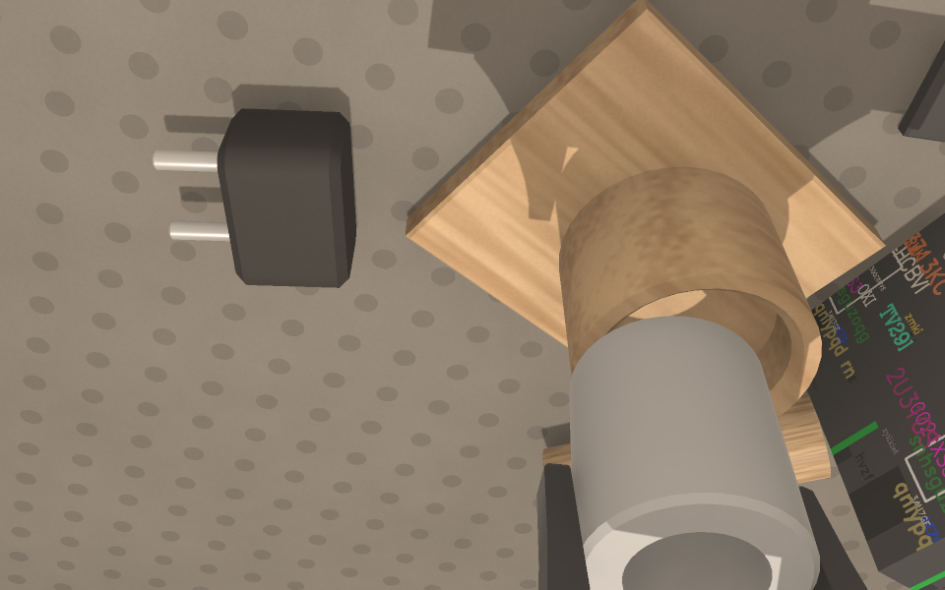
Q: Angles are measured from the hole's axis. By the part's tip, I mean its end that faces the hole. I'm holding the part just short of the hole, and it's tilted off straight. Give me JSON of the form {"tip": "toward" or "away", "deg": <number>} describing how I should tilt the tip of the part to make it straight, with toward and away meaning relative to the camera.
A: {"tip": "toward", "deg": 6}
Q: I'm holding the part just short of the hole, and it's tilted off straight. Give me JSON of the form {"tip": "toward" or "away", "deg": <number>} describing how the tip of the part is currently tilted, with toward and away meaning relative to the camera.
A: {"tip": "away", "deg": 6}
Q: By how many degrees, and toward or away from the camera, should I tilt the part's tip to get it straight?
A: 6 degrees, toward the camera.
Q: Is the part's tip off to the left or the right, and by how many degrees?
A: The right, 2°
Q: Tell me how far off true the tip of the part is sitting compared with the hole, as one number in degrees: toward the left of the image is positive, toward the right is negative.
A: -2°
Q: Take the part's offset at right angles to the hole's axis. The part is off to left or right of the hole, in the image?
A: Left
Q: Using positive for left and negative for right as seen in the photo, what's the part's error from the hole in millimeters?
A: +7.0 mm
